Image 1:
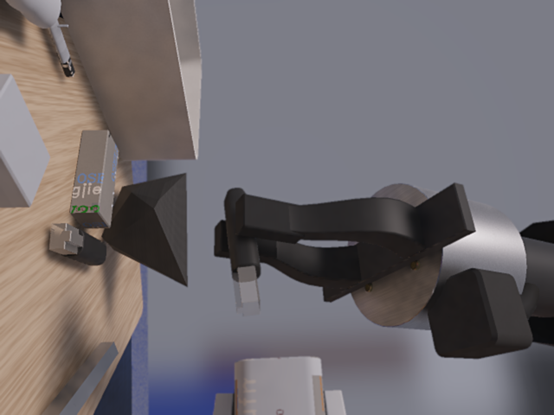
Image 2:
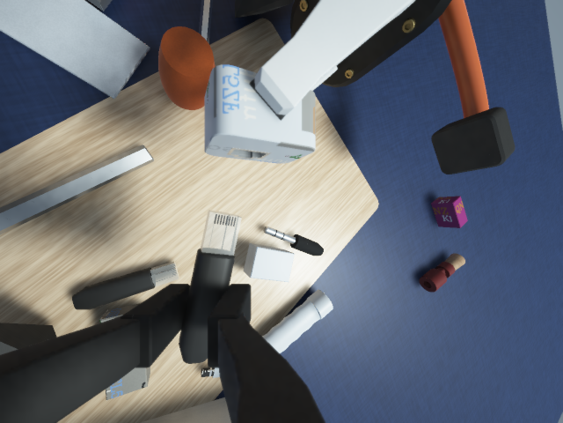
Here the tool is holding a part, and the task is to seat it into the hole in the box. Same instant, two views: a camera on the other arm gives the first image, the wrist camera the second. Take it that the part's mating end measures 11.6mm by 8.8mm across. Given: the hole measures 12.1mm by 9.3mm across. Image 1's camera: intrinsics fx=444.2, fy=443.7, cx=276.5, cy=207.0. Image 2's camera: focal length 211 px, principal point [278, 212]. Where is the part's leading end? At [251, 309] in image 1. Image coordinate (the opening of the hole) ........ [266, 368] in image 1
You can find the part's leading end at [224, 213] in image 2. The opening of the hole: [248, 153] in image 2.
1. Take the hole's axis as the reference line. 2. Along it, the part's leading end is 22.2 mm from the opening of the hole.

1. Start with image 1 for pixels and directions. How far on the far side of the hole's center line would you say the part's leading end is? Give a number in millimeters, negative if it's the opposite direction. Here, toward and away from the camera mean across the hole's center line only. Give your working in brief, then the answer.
Image 1: tip at [251, 309], hole at [266, 368]
Image 2: tip at [224, 213], hole at [248, 153]
Let g be the gap along the axis, d the offset away from image 1's camera, and s the offset to the right in image 1
s ≈ -4.7 mm
In image 1 it looks 21.0 mm out along the axis: 0.99 g - 0.14 d = 21.0
In image 2 it looks -8.8 mm across the axis (right is positive): -0.96 d + 0.29 s = -8.8
Solving: g = 22.3 mm, d = 7.7 mm
Answer: +7.7

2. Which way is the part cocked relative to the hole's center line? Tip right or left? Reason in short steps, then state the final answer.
Tip at [251, 309]
50 mm back along its center line: [237, 204]
If it were straight, that would be at [249, 191]
The difference has a component of 12.9 px left
At about 2.33 px/mm, that's 12.9 / 2.33 = 5.5 mm
Its tail end leans asin(5.5 / 50) = 6° that way, so its tip points right
Answer: right

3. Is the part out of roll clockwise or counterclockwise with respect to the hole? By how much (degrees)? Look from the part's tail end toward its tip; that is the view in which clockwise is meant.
counterclockwise, 2°

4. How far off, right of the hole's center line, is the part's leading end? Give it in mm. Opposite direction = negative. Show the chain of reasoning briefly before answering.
Tip at [251, 309], hole at [266, 368]
Gap along the axis ≈ 22.2 mm
Pushed straight in, it lands at [252, 372]
Its miss has a component of 13.9 px left
Scale that way ≈ 2.95 px/mm
Offset = 13.9 / 2.95 = 4.7 mm
Answer: -4.7

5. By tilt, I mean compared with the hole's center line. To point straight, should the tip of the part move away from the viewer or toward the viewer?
away
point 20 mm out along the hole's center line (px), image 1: [264, 309]
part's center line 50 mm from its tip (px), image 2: [198, 340]
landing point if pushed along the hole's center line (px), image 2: [224, 154]

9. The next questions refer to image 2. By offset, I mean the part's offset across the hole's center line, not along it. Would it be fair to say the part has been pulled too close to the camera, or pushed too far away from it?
pushed

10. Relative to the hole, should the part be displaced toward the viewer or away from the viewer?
Toward the viewer
